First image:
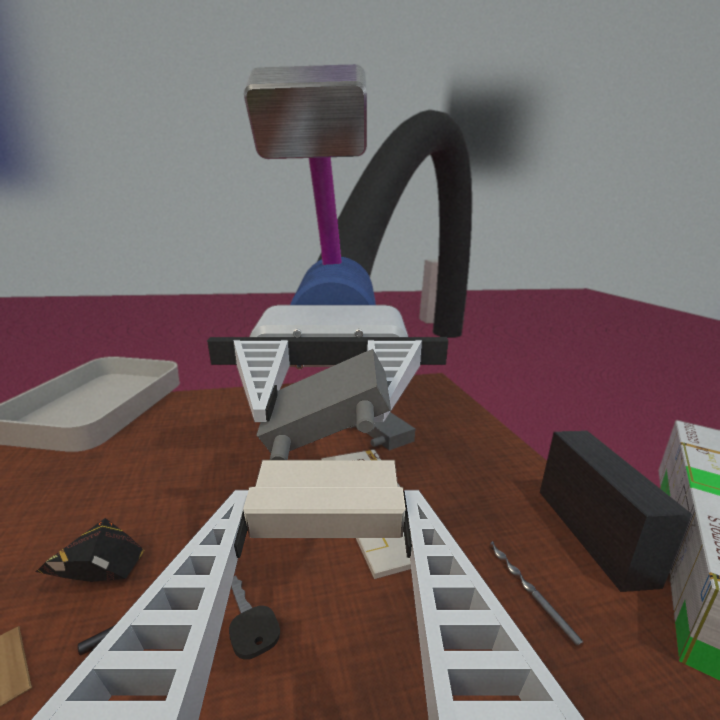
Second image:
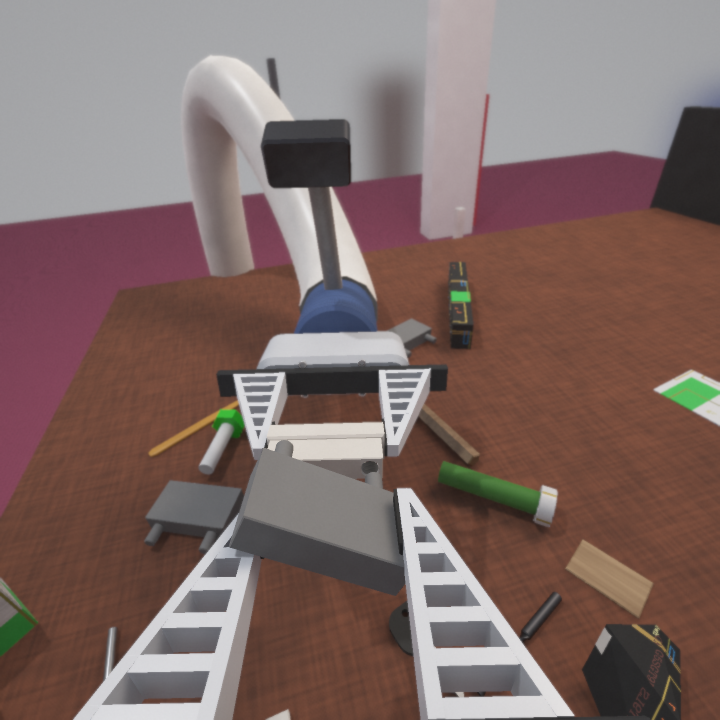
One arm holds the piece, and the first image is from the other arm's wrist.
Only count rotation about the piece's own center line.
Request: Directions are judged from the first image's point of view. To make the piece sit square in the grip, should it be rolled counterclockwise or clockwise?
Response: Clockwise
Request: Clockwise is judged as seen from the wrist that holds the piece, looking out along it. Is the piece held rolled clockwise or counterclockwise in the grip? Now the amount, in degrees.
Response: Clockwise, 27°
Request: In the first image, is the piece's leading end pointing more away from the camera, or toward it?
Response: Toward
